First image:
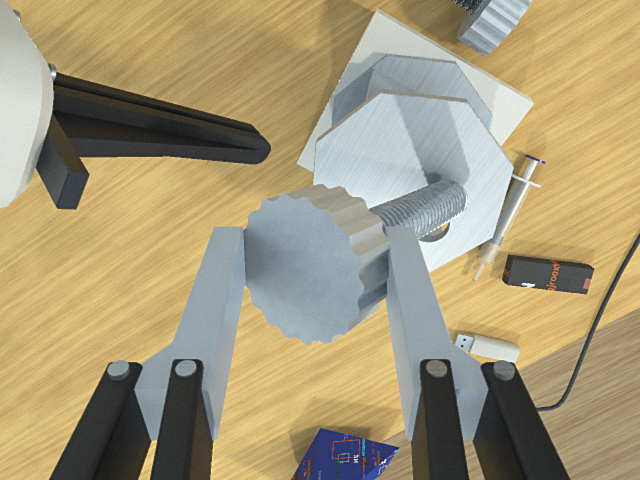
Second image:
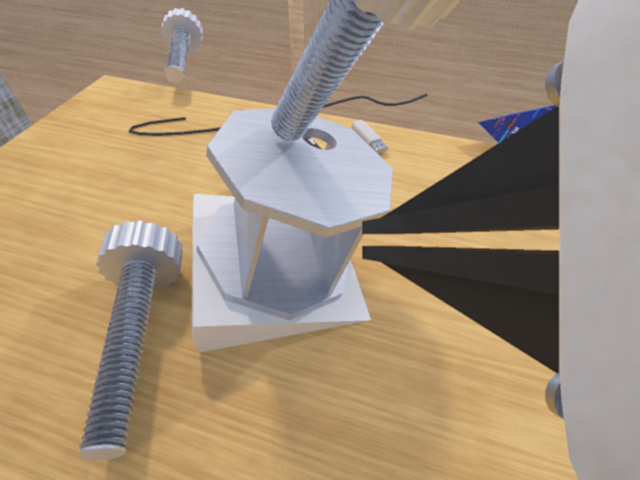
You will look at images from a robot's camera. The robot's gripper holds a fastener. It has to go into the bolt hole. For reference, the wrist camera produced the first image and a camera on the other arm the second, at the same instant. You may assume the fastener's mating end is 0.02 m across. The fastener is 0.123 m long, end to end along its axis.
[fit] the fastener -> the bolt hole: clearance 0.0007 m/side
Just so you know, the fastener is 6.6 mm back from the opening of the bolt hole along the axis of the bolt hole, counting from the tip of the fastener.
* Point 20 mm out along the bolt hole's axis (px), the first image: [430, 245]
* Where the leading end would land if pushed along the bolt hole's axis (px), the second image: [285, 135]
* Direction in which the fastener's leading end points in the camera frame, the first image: [0.58, -0.24, 0.78]
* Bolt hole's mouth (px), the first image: [428, 225]
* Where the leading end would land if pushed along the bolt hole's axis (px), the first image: [448, 192]
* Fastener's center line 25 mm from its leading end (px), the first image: [428, 208]
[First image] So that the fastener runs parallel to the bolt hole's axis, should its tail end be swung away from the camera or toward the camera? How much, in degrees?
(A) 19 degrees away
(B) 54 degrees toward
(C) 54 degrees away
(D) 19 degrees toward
A
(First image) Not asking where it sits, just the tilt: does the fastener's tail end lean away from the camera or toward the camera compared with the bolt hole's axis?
Toward
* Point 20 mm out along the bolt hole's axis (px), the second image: [329, 107]
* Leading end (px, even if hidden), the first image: [449, 198]
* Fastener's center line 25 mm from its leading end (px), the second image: [302, 100]
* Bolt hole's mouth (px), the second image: [319, 138]
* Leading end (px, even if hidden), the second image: [287, 125]
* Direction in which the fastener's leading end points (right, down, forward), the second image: [-0.37, 0.21, 0.91]
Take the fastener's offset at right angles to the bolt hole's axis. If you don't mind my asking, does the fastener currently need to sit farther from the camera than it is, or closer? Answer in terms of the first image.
farther
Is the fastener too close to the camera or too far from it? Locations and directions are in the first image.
Too close
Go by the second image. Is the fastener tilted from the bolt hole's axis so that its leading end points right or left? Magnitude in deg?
10 degrees left
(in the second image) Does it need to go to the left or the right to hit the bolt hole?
right
